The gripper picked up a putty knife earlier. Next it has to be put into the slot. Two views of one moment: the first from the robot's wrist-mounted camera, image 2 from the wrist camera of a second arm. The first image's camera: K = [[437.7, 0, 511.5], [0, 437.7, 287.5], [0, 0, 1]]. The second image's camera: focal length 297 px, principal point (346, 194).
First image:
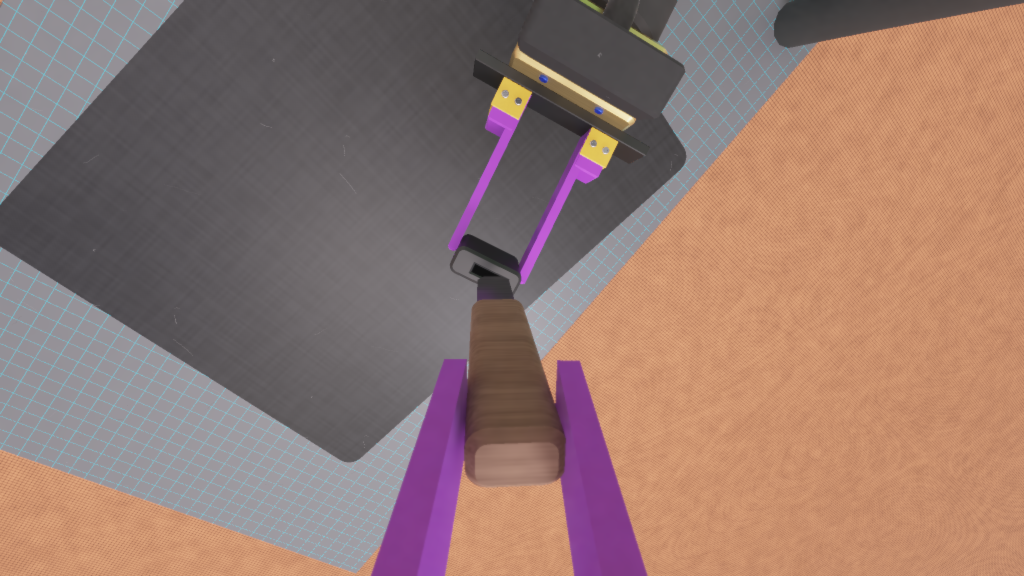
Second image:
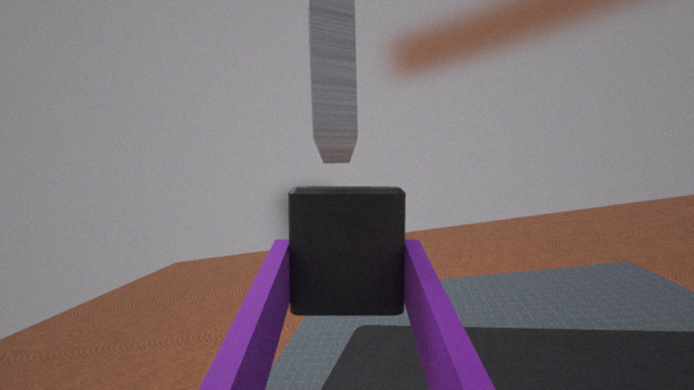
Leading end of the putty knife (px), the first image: (492, 277)
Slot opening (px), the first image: (489, 276)
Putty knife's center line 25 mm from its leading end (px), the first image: (494, 290)
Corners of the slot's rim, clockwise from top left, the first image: (474, 264), (507, 280), (503, 287), (470, 272)
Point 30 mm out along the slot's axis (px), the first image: (488, 292)
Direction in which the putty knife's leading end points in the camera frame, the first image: [-0.07, -0.26, 0.96]
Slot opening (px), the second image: (340, 187)
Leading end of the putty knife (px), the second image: (336, 163)
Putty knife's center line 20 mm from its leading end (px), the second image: (334, 99)
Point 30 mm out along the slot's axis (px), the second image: (340, 95)
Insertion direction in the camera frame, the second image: [0.00, 1.00, 0.07]
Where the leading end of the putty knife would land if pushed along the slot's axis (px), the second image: (336, 187)
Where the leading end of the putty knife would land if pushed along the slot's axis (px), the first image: (492, 273)

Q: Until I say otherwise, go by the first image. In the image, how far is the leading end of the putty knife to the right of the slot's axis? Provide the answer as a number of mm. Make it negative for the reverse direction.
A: 1.9

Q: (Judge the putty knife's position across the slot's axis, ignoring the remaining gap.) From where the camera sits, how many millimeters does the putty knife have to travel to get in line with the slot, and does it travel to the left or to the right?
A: 1.9 mm, to the left

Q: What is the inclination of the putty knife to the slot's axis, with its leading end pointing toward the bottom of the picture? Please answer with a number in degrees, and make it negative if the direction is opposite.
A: 1

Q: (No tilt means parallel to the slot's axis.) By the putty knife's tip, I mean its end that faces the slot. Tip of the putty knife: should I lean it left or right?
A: Right.

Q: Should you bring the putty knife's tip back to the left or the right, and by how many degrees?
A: The right, 2°

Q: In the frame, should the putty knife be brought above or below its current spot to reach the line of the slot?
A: Below

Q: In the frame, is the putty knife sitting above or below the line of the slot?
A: Above

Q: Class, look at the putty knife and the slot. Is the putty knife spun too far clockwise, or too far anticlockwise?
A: anticlockwise

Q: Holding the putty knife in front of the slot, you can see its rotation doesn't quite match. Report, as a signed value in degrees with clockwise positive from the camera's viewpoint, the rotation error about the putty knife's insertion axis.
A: -27 degrees

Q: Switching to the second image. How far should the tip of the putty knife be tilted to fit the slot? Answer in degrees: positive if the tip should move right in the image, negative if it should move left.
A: -2°
